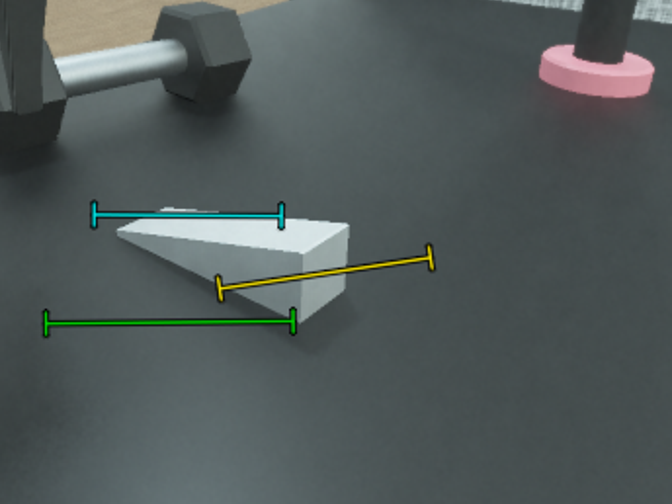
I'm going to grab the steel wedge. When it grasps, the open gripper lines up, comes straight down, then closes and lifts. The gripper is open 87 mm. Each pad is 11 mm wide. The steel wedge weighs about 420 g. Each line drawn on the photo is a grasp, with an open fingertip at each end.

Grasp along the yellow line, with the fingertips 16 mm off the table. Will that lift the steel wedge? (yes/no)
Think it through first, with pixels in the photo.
Open fingertips: (219, 288) and (430, 257)
Way in: clear.
The fingers overlap it by 15 mm from their tips.
They meet a corner or a slope.
That's too steep for friction to hold.
Answer: no
